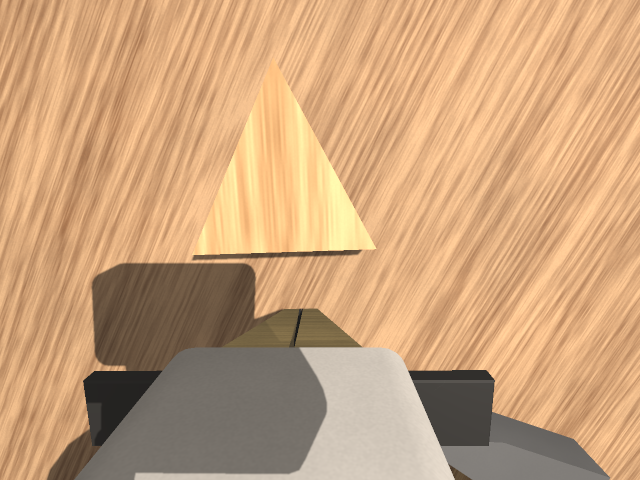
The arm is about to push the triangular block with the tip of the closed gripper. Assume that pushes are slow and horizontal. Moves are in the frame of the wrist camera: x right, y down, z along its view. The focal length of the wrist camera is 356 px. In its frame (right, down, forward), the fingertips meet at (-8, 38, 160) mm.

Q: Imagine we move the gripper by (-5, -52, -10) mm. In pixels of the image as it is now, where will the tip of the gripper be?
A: (287, 206)

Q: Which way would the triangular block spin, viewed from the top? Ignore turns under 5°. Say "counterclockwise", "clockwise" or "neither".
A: neither

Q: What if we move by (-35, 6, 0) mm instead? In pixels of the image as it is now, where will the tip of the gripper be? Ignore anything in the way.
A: (223, 337)

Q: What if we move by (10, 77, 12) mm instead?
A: (323, 476)

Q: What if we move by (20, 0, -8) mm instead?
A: (346, 327)

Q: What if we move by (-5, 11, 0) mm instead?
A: (291, 347)
